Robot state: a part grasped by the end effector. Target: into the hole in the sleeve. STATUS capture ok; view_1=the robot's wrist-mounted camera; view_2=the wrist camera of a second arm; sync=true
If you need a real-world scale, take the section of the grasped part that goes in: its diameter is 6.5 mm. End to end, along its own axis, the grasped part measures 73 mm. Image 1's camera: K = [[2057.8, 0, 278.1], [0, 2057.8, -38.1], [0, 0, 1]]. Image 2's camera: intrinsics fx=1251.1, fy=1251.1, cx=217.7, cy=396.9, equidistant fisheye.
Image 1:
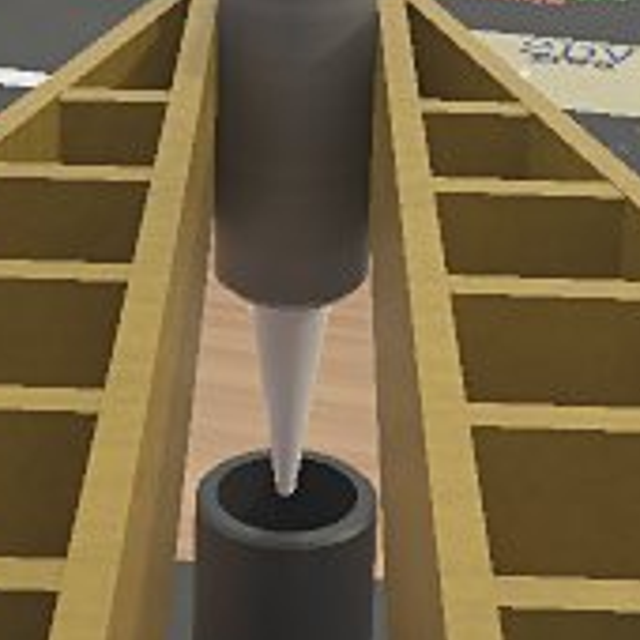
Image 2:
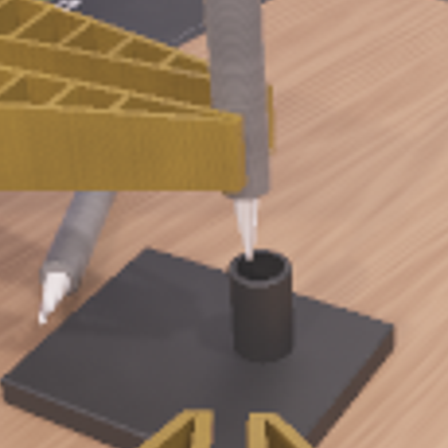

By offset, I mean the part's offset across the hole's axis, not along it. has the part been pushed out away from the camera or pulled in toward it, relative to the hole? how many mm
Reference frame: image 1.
pulled in toward the camera, 2 mm
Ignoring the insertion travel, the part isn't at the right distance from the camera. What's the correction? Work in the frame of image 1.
Move it farther from the camera.
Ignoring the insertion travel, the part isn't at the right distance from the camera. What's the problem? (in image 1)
It's too close to the camera.
